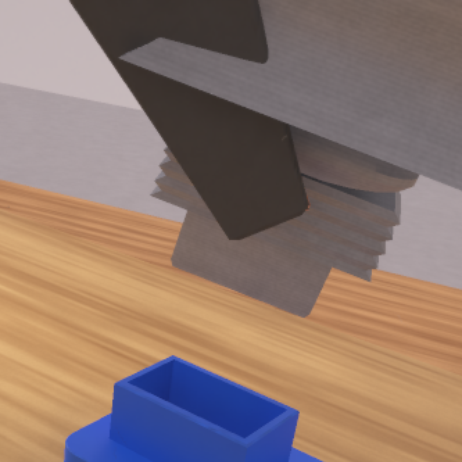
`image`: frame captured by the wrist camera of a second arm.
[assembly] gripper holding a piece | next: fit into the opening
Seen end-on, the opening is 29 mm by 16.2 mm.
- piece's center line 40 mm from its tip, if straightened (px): [281, 57]

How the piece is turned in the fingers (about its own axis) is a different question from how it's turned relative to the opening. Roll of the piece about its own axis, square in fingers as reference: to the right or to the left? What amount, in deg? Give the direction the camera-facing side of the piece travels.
right, 1°
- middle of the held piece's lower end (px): [243, 276]
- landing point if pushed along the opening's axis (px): [225, 384]

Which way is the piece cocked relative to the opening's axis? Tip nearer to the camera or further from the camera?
further

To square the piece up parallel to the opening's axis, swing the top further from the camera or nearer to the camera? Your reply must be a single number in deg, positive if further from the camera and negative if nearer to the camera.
6

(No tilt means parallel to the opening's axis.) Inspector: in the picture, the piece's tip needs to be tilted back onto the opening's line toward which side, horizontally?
Right

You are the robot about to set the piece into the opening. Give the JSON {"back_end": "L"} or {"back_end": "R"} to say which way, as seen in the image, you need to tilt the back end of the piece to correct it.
{"back_end": "L"}
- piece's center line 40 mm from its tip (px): [326, 72]

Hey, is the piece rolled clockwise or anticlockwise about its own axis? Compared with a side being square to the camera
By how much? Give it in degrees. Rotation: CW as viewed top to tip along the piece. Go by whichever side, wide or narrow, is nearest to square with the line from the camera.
0°
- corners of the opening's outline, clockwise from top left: [127, 382], [174, 359], [287, 409], [244, 438]
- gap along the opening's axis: 24 mm

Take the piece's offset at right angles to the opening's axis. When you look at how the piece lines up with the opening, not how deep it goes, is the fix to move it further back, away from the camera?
No

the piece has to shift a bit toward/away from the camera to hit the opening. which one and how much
toward, 6 mm
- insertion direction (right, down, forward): [-0.11, 0.86, 0.49]
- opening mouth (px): [206, 395]
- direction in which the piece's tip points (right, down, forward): [-0.28, 0.76, 0.58]

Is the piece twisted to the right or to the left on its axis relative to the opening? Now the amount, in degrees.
right, 25°
